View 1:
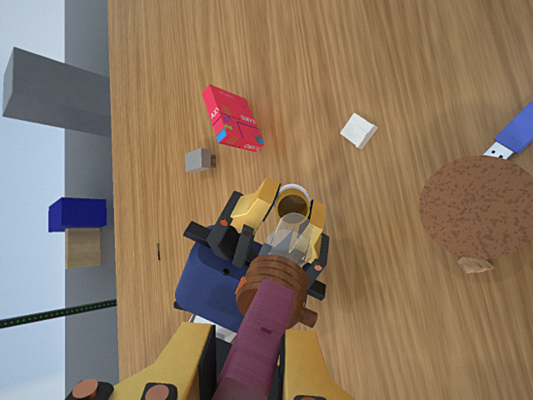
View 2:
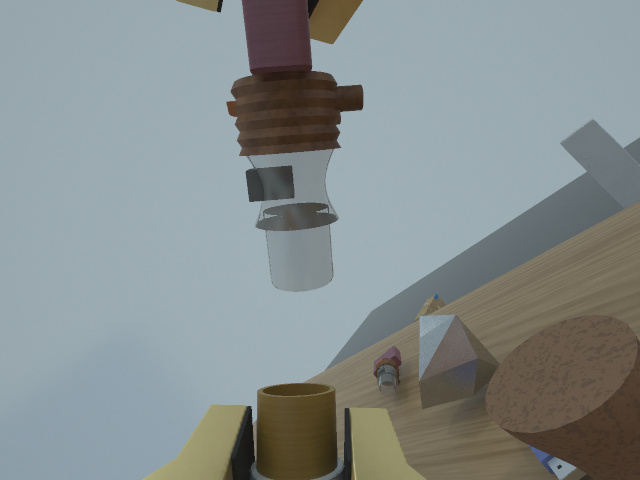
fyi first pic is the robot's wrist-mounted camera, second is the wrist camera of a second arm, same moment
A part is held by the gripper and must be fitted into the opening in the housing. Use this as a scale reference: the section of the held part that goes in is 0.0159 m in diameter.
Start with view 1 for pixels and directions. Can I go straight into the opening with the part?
Not yet. Swing the part's tail end 14° right and 23° up in the image, pivoting on its tip. Shift the part 1.1 mm left and 2.3 mm up in the image. Then guide it straight in.

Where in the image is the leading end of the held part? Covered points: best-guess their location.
(296, 226)

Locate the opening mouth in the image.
(292, 209)

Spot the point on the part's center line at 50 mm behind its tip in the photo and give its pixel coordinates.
(263, 317)

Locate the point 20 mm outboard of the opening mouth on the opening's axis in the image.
(293, 218)

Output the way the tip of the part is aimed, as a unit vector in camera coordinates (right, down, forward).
[0.29, -0.55, 0.78]

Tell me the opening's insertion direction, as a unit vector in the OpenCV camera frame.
[0.06, -0.18, 0.98]

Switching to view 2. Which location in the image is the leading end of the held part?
(302, 279)

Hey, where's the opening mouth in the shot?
(296, 389)

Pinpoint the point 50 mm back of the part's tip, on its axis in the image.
(282, 66)

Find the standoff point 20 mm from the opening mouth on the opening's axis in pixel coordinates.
(295, 305)

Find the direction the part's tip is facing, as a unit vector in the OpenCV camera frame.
[0.08, 0.96, 0.26]

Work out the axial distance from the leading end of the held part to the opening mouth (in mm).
26.3 mm

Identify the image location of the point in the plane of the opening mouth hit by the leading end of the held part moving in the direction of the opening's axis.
(304, 390)

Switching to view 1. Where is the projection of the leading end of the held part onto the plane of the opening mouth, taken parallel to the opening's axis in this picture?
(294, 213)
